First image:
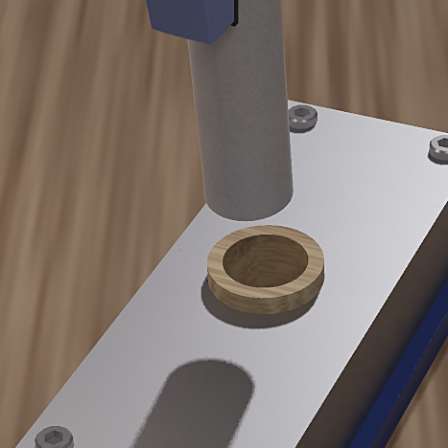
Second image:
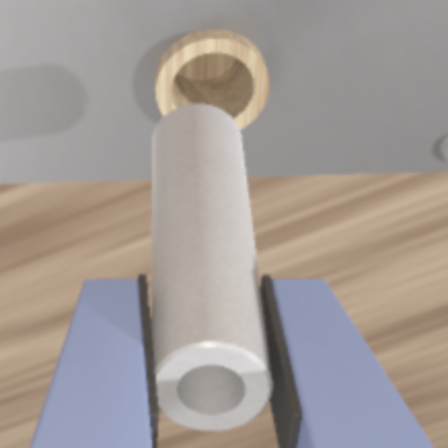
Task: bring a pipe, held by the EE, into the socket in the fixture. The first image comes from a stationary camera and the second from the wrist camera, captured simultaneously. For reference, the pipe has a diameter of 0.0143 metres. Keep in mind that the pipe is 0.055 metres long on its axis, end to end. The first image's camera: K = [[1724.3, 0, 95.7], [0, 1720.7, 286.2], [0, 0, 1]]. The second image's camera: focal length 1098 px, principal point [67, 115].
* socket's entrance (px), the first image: [265, 260]
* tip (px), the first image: [248, 192]
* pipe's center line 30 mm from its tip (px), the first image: [235, 38]
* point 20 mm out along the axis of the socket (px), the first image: [261, 164]
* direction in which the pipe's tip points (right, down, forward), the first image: [0.13, 0.73, 0.67]
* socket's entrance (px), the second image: [212, 89]
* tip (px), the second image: [196, 142]
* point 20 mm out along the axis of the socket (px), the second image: [227, 151]
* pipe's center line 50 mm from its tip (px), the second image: [209, 360]
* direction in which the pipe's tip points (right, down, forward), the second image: [0.07, -0.51, 0.86]
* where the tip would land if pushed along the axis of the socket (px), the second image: [186, 89]
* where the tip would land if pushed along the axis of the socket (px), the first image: [252, 276]
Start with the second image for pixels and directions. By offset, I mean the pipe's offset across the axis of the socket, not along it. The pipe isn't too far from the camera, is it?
No, it isn't.
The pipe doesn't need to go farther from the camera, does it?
Yes, it does.
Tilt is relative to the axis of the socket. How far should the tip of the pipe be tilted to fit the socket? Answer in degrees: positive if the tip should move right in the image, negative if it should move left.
-4°
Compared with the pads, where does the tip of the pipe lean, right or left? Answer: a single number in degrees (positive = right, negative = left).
4
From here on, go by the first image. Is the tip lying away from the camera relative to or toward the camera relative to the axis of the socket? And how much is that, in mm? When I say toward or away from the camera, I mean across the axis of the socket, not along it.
toward, 4.0 mm
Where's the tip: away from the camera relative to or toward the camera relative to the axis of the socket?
toward
